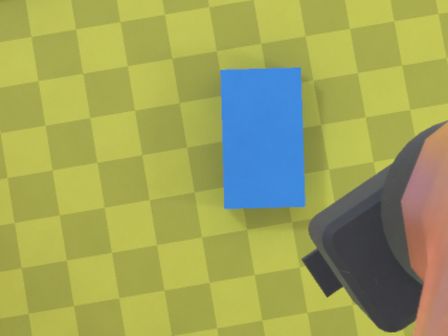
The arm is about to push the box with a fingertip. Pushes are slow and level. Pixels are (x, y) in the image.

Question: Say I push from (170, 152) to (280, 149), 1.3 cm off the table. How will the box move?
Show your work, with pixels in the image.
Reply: In the image, it goes mostly right.
The center of mass is at (262, 138).
The push's line passes below the center of mass.
Pushing right, below the center of mass, turns it counterclockwise.
Answer: It slides, and turns counterclockwise by about 35° (seen from above).
